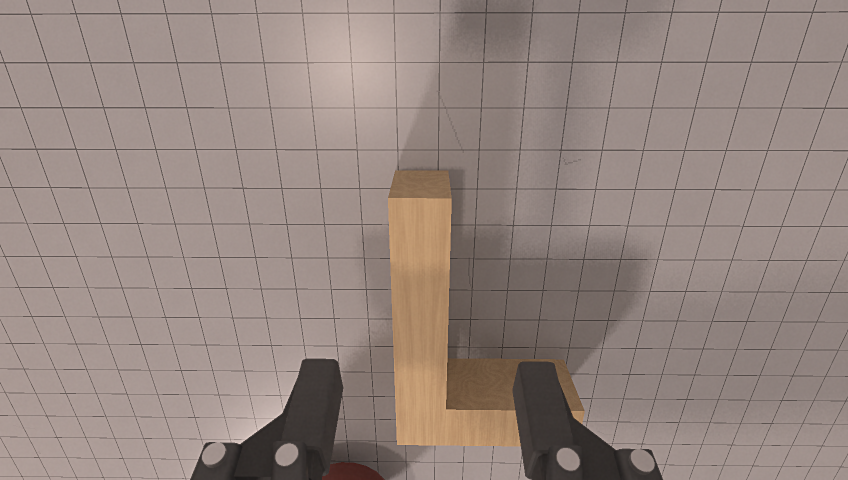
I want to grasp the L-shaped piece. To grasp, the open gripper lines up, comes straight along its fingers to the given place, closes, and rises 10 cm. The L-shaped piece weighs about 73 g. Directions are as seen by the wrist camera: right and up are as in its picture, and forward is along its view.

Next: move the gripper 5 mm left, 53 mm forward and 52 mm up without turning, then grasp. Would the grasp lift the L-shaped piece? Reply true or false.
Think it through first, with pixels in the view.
Open fingertips: (353, 194) and (471, 195)
Their height above the table: 13 mm
Way in: clear.
The fingers overlap it by 22 mm from their tips.
Width at the pads: 21 mm
Once gripped, the pads press on it head-on.
Weight: about 73 g
Center of mass: (452, 345)
The pads can hold that.
Answer: true

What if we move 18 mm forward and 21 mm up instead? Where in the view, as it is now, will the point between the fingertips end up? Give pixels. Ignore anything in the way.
(426, 286)

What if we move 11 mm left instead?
(386, 375)

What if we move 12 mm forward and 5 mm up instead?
(427, 345)

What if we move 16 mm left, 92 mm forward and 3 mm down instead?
(391, 322)
